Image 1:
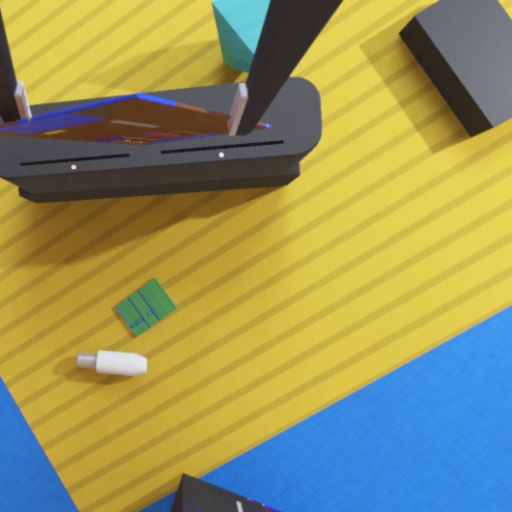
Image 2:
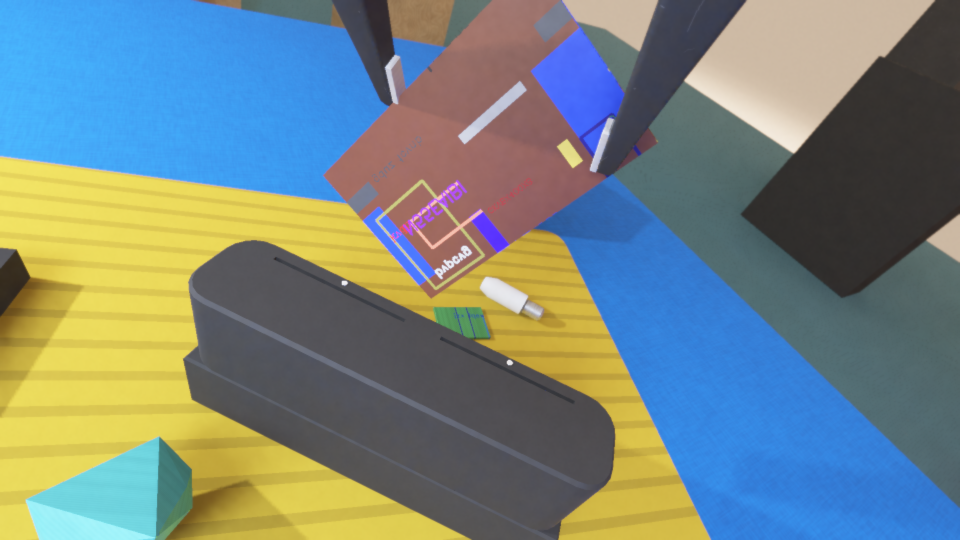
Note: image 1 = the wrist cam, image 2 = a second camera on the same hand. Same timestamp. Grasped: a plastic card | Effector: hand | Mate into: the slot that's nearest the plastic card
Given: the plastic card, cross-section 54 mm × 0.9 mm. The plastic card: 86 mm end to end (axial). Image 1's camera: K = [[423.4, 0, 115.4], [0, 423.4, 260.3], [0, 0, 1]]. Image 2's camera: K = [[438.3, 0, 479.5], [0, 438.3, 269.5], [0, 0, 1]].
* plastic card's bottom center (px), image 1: x=201, y=136
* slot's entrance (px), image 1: x=220, y=147
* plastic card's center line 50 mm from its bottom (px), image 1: x=129, y=127
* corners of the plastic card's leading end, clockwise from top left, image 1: x=146, y=142, x=267, y=125, x=267, y=128, x=146, y=144
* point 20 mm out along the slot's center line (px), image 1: x=225, y=133
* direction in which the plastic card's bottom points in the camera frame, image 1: [0.59, -0.18, 0.78]
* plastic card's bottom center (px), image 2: x=379, y=239
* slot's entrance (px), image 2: x=339, y=289
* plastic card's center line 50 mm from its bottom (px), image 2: x=490, y=145
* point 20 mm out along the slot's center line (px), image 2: x=345, y=249
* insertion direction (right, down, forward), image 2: [-0.31, 0.70, 0.64]
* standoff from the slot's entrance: 28.8 mm
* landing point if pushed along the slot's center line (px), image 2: x=366, y=296
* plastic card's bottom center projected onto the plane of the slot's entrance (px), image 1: x=198, y=155
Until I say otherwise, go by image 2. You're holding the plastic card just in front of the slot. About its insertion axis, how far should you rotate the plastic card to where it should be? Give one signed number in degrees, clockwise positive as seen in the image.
-2.9°
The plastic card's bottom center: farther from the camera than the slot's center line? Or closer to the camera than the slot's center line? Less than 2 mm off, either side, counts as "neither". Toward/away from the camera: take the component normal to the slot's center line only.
neither
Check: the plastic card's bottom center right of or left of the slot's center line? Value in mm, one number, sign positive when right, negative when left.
10.3
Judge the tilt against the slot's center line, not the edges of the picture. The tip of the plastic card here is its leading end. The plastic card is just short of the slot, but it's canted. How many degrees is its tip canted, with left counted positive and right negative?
+29.8°
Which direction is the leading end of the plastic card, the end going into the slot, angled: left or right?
left
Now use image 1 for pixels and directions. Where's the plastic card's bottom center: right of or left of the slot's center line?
left
